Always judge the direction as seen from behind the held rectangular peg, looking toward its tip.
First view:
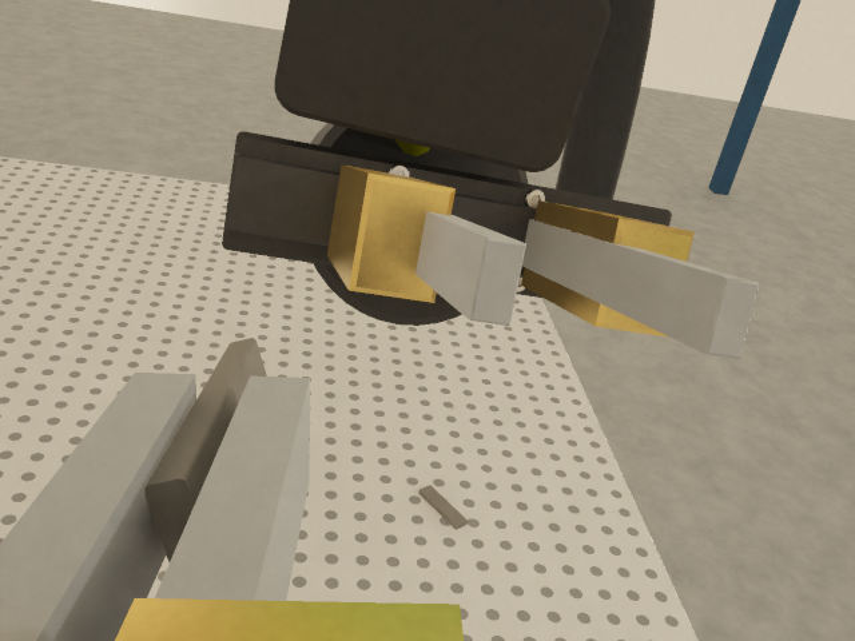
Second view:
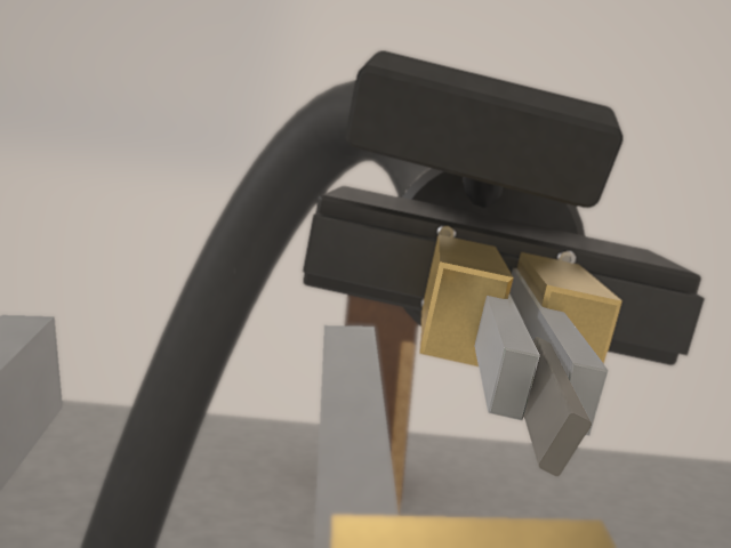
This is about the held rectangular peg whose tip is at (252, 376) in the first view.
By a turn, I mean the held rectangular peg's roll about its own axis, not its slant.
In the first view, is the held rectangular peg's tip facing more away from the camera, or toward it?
away

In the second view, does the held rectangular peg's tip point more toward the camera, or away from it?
toward

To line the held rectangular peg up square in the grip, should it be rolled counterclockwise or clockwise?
clockwise

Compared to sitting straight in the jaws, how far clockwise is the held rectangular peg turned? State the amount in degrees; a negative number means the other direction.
-15
